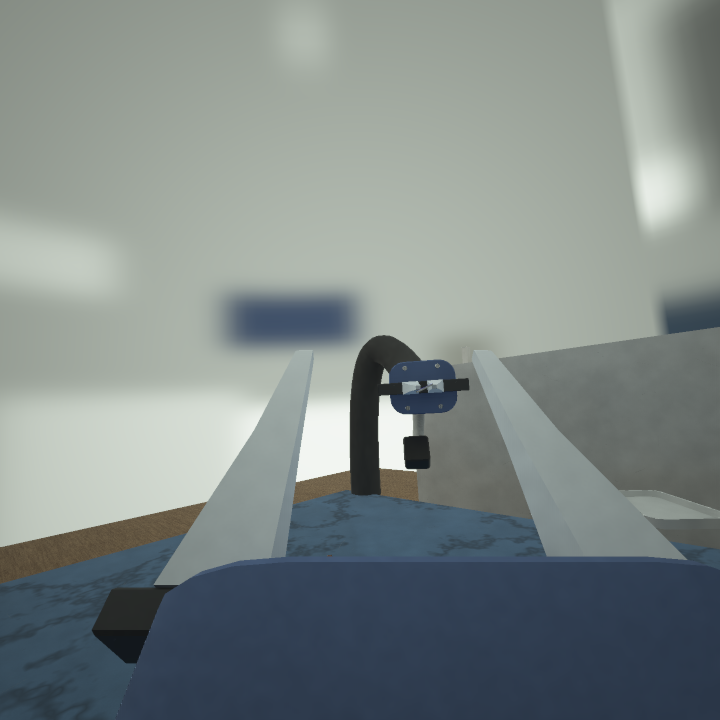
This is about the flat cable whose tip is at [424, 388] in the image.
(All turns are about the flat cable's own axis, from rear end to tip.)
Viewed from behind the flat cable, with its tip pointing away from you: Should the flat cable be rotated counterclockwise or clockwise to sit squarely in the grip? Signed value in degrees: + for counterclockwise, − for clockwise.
+23
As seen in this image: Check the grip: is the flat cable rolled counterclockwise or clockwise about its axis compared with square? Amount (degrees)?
23° counterclockwise
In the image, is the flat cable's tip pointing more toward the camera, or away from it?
Toward
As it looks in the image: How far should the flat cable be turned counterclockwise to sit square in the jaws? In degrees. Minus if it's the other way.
-23
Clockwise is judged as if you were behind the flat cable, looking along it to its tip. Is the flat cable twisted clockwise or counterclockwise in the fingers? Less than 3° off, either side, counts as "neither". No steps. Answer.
Clockwise
